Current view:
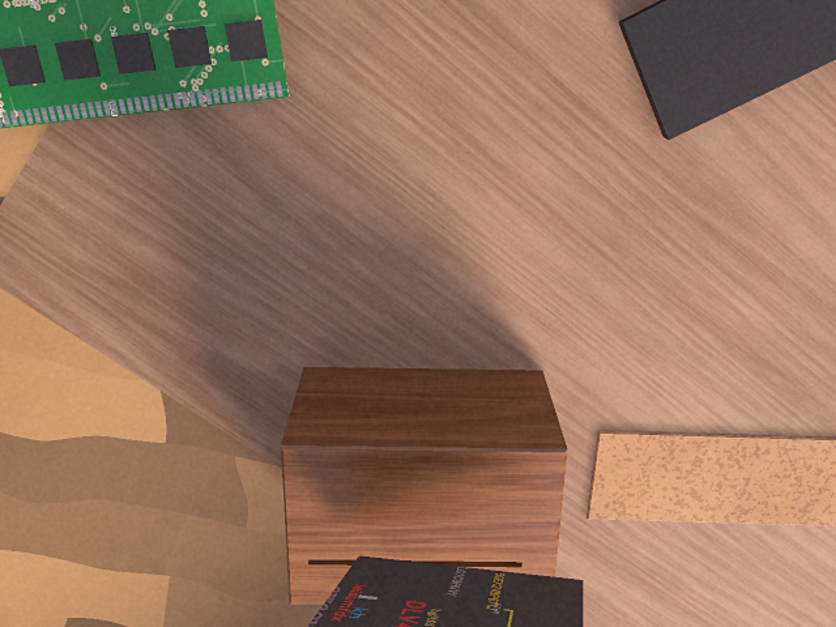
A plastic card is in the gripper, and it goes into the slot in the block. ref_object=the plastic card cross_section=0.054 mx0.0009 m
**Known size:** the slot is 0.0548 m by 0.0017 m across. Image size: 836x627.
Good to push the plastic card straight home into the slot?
No. Swing the plastic card's back end 10.8° right and 18.0° away from the camera, pivoting on its tip. Shift the plastic card 1.3 cm left and 0.7 cm away from the camera. Then push it straight in.
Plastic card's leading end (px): (468,568)
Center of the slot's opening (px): (415,563)
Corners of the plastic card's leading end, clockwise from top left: (364,555), (577,579), (577,582), (364,559)
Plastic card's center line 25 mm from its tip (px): (451,614)
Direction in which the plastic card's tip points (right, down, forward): [0.20, -0.08, 0.98]
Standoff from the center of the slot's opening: 1.1 cm
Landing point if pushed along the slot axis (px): (465,538)
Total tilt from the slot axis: 20.9°
